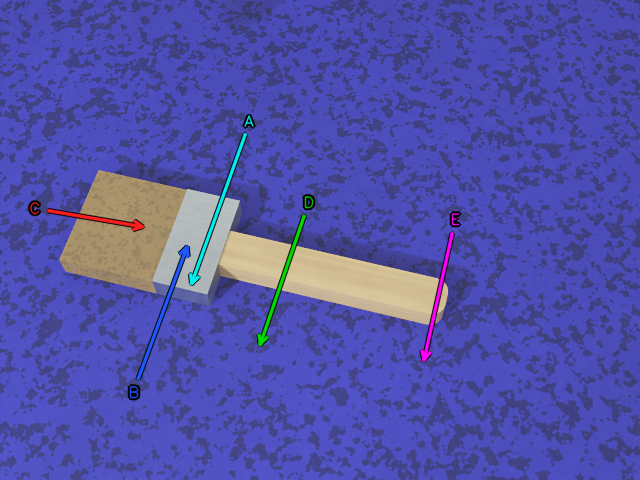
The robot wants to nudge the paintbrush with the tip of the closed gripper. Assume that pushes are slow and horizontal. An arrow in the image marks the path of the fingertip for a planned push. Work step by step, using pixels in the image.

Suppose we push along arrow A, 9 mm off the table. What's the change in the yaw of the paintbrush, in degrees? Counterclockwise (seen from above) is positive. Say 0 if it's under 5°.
Center of mass: [220, 252]
Path: [245, 134] to [191, 283]
Looking along the push, its line passes 7 mm right of the center of mass.
Pushing on the right turns it counterclockwise.
Answer: 28
